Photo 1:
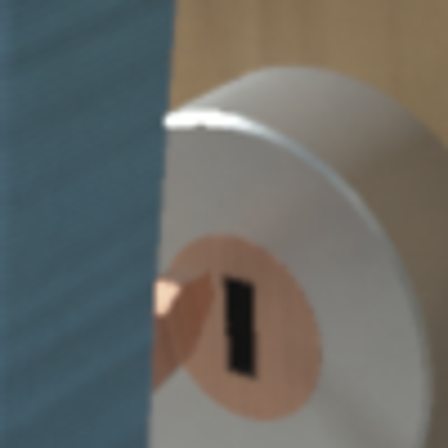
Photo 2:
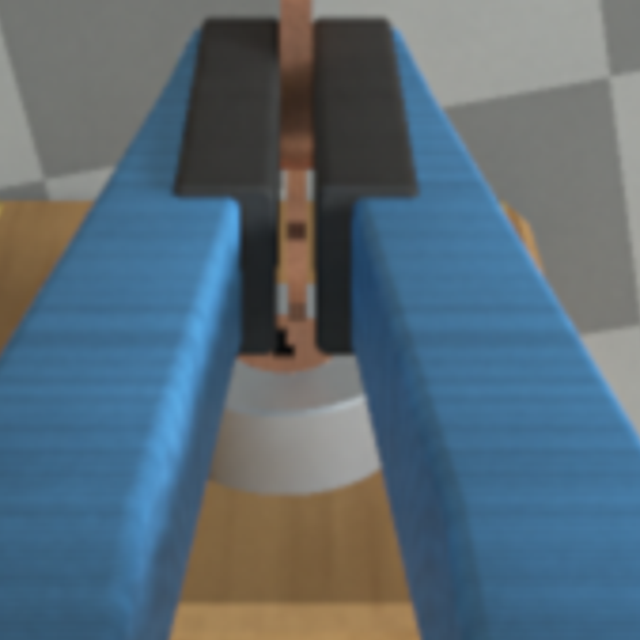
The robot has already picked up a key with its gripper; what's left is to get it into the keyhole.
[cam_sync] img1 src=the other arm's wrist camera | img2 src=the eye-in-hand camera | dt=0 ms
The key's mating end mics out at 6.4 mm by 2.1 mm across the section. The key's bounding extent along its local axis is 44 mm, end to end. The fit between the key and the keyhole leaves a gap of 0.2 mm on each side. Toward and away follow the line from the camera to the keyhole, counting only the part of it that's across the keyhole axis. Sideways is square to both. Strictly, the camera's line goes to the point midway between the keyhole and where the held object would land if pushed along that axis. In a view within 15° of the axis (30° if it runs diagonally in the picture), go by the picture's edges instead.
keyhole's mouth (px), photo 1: [240, 327]
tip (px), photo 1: [198, 279]
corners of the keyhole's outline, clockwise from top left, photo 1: [222, 273], [254, 281], [259, 381], [227, 372]
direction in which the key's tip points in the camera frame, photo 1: [0.57, -0.41, 0.71]
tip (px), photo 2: [297, 342]
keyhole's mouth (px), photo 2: [284, 342]
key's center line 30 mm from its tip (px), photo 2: [296, 71]
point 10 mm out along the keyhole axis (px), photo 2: [284, 264]
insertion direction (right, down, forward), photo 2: [0.00, 0.92, 0.39]
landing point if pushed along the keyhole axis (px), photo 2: [297, 360]
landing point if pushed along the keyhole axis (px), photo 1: [220, 266]

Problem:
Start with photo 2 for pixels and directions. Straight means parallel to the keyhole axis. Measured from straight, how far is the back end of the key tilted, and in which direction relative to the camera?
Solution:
13°, away from the camera

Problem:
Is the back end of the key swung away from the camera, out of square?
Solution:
Yes

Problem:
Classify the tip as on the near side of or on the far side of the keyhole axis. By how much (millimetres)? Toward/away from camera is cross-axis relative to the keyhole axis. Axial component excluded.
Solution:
near side, 4 mm

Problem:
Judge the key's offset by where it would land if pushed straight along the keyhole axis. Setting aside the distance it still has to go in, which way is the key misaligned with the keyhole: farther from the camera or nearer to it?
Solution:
Nearer
